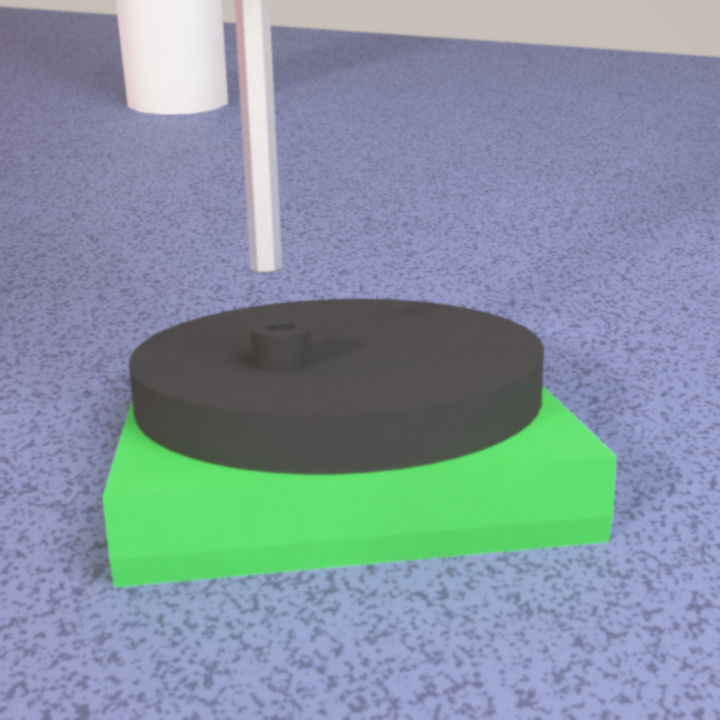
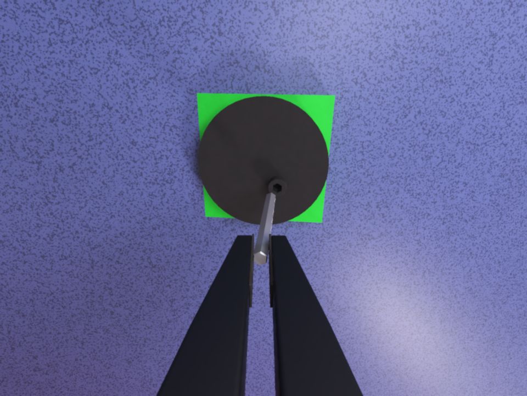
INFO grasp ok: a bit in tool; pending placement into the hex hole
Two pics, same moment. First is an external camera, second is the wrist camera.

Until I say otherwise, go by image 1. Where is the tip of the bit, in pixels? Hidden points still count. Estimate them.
[266, 270]
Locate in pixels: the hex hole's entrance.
[281, 326]
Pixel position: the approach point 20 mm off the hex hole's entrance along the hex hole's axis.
[276, 243]
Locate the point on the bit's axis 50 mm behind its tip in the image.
[254, 50]
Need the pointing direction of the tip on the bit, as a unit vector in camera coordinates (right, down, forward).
[0.02, 0.96, 0.28]
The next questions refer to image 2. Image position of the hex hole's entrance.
[277, 188]
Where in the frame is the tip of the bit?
[270, 197]
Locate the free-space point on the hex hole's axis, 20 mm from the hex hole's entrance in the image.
[275, 197]
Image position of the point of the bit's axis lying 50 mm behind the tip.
[265, 228]
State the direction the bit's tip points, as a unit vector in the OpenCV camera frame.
[0.09, -0.36, 0.93]
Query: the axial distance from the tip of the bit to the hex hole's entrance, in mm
13 mm
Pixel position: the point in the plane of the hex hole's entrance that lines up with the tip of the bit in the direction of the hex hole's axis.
[272, 191]
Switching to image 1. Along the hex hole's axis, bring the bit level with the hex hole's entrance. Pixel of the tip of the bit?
[269, 322]
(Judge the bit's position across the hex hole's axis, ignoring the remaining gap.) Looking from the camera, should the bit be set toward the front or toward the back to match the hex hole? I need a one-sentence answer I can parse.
It should be set toward the front.
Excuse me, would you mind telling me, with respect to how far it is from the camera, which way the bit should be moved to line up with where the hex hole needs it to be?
Nearer the camera
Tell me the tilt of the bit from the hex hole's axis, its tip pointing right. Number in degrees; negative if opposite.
0.0
